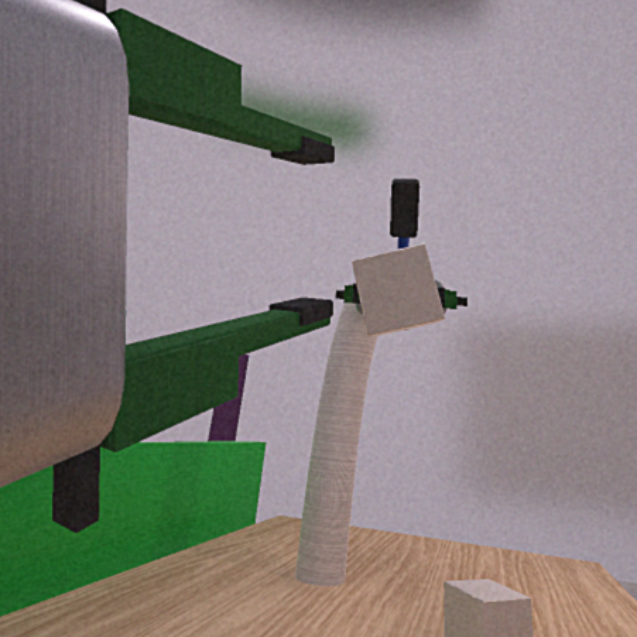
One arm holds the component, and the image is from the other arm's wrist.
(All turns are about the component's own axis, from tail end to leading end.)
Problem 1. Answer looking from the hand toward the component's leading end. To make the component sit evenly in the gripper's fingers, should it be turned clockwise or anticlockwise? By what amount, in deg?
anticlockwise, 16.0°
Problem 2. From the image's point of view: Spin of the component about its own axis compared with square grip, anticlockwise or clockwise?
anticlockwise
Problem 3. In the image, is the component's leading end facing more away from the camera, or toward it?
toward
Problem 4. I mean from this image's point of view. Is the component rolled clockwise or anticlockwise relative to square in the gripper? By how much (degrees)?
anticlockwise, 16.0°
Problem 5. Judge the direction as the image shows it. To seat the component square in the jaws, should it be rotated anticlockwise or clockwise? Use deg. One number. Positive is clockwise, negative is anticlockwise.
16.0
